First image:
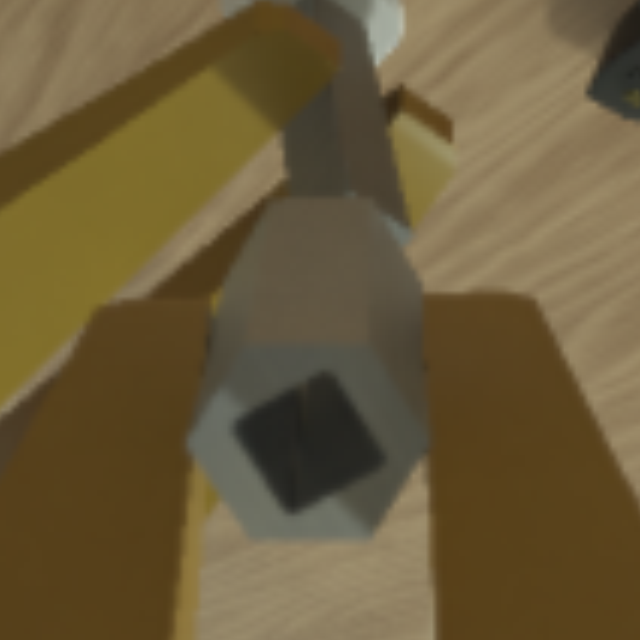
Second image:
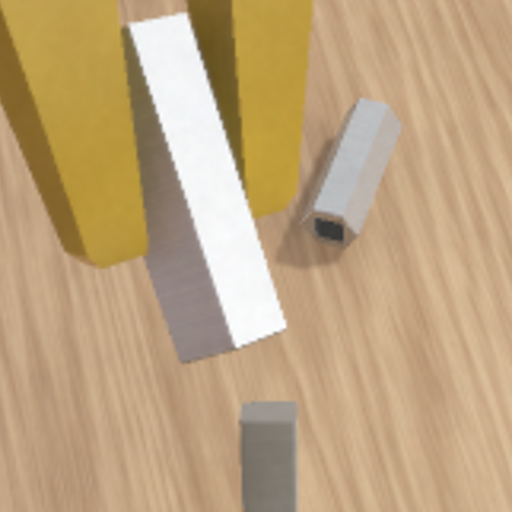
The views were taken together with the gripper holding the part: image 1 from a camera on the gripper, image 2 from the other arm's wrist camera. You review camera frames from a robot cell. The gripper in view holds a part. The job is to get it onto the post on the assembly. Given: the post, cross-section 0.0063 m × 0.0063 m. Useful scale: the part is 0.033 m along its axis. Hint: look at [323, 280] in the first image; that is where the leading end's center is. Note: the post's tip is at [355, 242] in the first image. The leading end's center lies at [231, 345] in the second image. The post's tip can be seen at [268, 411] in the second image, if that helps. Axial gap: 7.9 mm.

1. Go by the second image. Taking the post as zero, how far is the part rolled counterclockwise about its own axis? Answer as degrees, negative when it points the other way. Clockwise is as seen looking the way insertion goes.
-20
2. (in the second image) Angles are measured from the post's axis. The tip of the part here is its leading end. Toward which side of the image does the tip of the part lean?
Right
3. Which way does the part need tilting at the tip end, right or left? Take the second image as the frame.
Left
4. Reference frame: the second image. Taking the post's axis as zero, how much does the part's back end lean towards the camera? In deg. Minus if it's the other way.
-11
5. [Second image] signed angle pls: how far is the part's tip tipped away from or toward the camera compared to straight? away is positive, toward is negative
-11°
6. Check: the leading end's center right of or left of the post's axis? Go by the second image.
Left
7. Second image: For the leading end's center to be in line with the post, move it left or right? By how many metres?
Right, 0.0038 m
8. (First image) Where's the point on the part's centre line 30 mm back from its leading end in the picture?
[310, 426]
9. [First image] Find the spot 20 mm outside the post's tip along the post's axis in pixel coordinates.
[386, 408]
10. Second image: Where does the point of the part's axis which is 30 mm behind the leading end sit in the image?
[138, 66]
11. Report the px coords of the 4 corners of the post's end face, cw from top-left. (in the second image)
[241, 402], [297, 401], [296, 421], [238, 421]
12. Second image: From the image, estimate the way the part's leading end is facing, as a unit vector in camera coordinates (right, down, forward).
[0.30, 0.91, 0.28]
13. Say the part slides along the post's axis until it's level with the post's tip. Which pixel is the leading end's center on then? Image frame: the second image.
[234, 412]
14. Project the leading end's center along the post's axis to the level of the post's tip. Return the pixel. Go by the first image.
[313, 218]
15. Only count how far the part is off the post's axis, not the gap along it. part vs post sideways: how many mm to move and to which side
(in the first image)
2.7 mm, right
